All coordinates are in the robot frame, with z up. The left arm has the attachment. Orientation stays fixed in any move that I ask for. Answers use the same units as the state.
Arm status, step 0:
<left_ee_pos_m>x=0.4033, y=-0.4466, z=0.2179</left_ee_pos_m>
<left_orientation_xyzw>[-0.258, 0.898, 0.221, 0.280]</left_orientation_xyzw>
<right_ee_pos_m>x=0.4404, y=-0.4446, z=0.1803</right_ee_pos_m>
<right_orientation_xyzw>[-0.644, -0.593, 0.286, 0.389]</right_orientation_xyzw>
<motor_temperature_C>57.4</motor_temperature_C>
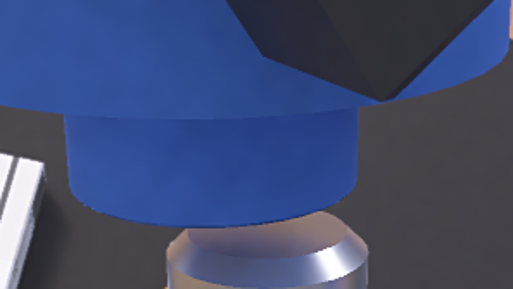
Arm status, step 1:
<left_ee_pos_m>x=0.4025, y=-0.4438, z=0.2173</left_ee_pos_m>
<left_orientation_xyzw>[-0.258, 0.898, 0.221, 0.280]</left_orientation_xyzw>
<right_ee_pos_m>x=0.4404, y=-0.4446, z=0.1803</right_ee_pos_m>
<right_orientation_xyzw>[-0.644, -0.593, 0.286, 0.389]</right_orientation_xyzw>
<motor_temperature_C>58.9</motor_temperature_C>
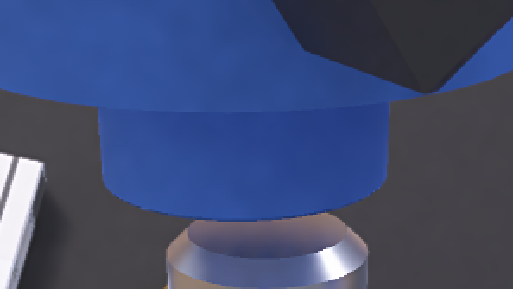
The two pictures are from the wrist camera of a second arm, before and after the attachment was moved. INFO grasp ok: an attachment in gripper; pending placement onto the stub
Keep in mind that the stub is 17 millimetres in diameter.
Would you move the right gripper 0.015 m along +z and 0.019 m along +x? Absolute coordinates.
x=0.4594, y=-0.4446, z=0.1953
